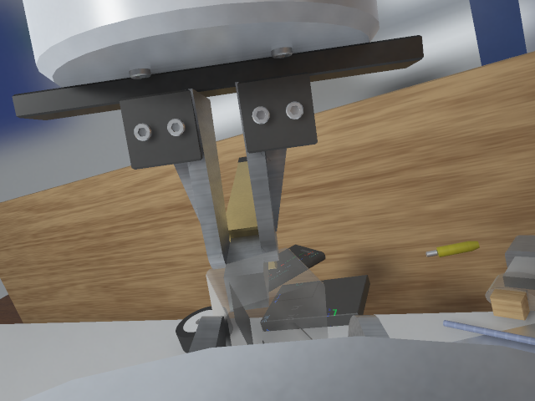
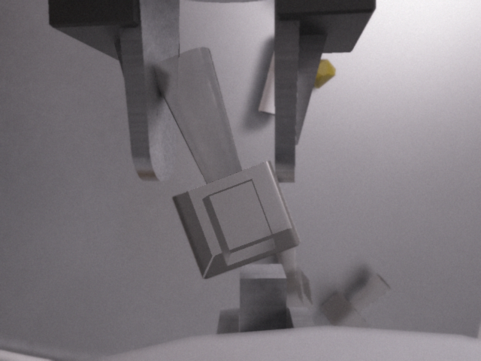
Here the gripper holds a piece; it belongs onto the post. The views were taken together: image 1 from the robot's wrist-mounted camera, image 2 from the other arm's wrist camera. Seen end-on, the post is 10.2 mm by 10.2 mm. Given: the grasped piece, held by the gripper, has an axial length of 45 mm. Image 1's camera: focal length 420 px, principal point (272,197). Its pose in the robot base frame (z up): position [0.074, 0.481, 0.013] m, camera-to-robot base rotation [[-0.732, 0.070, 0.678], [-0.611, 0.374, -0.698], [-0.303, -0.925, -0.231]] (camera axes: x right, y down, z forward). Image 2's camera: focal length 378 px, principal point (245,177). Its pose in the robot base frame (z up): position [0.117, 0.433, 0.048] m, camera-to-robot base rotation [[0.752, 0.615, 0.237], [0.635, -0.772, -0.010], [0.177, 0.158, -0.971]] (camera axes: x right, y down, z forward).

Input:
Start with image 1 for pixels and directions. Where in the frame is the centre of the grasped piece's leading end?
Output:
(253,295)
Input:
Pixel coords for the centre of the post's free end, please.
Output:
(246,292)
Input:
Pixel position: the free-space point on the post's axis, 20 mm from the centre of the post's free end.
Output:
(242,343)
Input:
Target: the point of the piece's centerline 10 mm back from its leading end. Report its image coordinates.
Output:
(268,317)
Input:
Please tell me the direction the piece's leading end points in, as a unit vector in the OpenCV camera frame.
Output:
[-0.37, -0.30, 0.88]
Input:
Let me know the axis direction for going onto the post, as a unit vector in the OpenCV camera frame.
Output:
[-0.02, -0.32, 0.95]
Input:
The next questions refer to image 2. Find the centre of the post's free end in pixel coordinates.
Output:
(261,270)
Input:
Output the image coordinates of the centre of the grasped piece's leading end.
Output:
(252,250)
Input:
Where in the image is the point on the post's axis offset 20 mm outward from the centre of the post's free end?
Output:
(262,184)
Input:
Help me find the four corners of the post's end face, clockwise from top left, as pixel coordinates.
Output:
(239,264), (281,264), (286,278), (239,278)
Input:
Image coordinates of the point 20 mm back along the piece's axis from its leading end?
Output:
(220,167)
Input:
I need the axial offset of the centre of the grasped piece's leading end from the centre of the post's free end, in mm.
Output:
5.3
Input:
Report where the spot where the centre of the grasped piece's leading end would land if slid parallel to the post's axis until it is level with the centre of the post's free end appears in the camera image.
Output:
(252,274)
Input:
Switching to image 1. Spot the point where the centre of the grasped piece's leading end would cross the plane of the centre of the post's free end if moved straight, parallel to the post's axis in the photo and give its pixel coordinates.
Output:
(254,284)
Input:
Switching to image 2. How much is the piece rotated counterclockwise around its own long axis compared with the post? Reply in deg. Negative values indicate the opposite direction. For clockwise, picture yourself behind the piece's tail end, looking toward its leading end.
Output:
-2
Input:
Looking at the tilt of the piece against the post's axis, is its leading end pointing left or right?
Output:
right
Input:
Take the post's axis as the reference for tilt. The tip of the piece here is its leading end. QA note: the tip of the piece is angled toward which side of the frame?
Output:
Right
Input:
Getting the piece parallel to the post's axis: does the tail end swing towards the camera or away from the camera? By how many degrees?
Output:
2 degrees towards
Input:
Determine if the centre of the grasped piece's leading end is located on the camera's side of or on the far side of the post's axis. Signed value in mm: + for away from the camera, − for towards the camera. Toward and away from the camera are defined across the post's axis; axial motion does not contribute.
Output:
-2.3
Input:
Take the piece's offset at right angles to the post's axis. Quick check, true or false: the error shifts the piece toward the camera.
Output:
True
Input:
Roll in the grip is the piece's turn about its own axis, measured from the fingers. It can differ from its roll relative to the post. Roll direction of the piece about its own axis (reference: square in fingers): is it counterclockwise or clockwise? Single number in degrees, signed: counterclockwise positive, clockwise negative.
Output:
6
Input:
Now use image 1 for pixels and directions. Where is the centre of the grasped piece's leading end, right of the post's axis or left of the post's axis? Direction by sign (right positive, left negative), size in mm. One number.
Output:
1.8
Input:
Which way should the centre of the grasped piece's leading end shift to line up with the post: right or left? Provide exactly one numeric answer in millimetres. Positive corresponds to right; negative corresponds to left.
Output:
-1.8
